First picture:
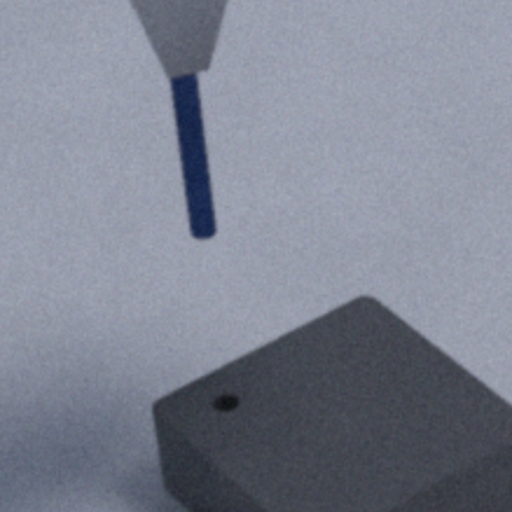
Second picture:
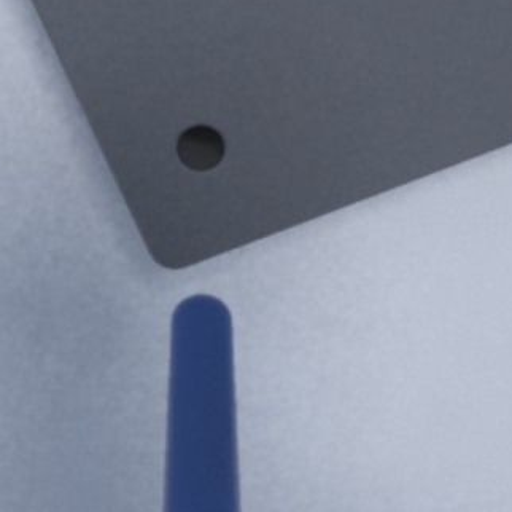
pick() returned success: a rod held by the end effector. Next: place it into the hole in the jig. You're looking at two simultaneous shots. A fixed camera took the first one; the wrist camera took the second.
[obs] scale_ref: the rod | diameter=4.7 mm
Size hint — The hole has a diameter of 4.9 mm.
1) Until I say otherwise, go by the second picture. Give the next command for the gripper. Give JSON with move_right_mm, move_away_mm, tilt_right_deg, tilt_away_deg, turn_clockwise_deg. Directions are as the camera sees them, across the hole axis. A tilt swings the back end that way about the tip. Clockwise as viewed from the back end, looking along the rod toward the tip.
{"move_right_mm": -0.1, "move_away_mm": 0.1, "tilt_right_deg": 0, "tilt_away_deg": 0, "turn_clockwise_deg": 0}
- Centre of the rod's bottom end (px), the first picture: (203, 231)
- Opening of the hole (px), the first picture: (225, 401)
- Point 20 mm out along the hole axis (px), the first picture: (214, 318)
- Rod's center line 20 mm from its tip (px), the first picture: (191, 137)
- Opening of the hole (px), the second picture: (200, 149)
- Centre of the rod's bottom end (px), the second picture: (201, 321)
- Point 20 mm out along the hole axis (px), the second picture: (200, 224)
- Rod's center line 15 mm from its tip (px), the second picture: (201, 420)
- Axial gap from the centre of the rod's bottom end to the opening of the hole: 4.0 cm
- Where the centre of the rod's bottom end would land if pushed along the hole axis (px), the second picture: (201, 149)
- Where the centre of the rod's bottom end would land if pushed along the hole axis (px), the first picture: (225, 402)
